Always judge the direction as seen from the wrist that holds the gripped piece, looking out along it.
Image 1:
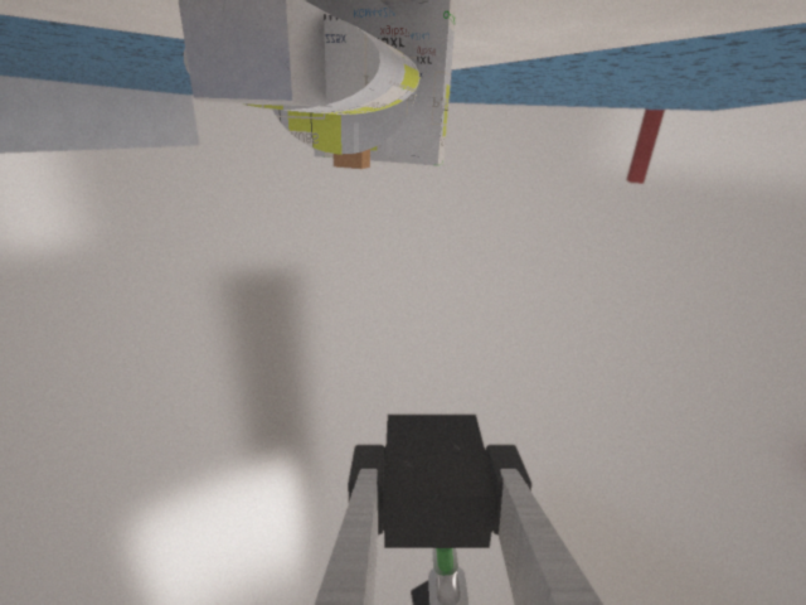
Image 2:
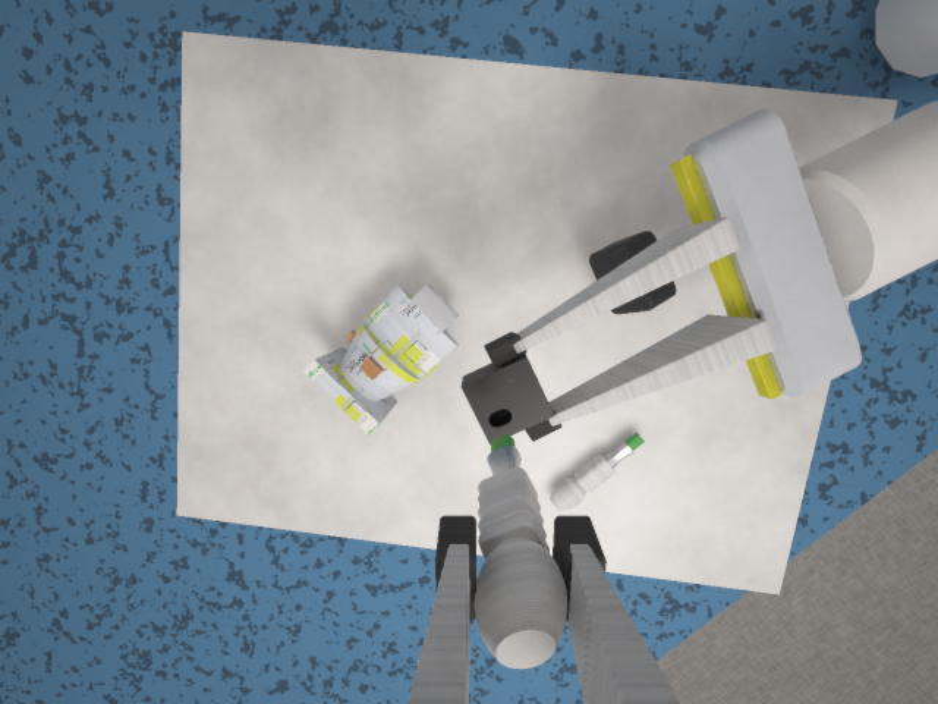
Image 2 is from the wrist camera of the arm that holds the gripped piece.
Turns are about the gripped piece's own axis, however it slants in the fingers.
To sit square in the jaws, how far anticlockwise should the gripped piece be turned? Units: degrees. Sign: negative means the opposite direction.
-26
